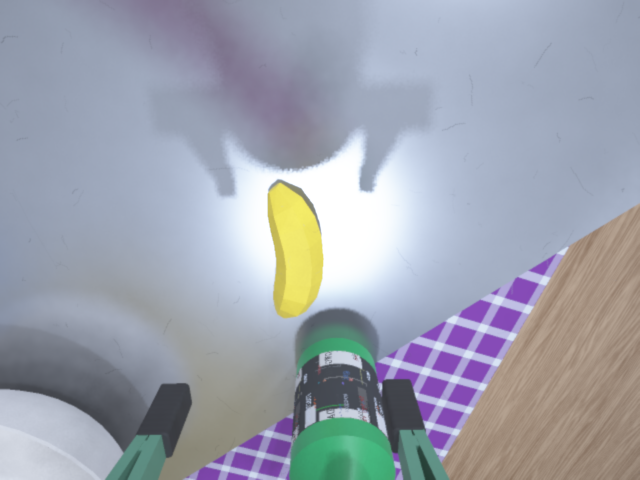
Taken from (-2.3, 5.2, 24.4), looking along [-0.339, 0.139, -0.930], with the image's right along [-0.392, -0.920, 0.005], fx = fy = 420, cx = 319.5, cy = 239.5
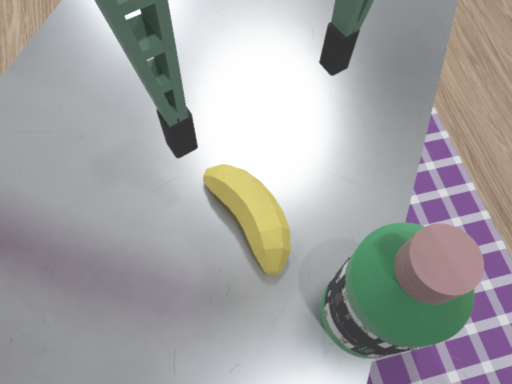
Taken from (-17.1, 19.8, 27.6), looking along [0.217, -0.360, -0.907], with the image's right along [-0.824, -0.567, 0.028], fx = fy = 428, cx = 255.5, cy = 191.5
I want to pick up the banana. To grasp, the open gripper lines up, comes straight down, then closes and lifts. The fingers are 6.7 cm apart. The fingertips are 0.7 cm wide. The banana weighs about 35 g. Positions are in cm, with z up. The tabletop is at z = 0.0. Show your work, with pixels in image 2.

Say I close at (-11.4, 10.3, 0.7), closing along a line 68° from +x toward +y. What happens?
Open fingertips: (212, 235) and (294, 185)
Their height above the table: 0.7 cm
Way in: clear.
The fingers overlap it by 1.8 cm from their tips.
Width at the pads: 2.9 cm
Once gripped, the pads press on it head-on.
Weight: about 35 g
Center of mass: (251, 208), 0.3 cm horizontally from the middle of where it's gripped
The pads can hold that.
Answer: It's held firmly, and lifts cleanly.
